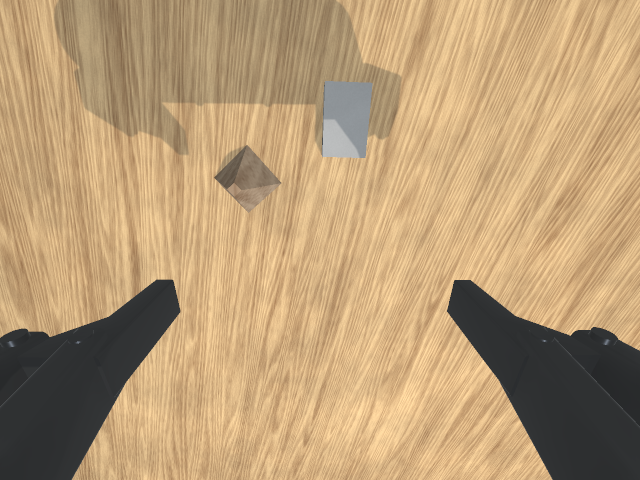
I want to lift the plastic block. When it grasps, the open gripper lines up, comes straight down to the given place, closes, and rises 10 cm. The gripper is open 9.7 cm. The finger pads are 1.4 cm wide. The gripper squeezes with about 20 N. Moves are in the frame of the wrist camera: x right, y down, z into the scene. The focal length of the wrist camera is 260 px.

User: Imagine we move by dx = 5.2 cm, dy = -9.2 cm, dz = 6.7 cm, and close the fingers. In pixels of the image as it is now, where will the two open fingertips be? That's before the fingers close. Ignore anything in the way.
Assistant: (322, 122) and (479, 124)

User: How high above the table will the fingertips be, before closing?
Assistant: 0.6 cm

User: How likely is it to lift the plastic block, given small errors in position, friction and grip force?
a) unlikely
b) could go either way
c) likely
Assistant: b
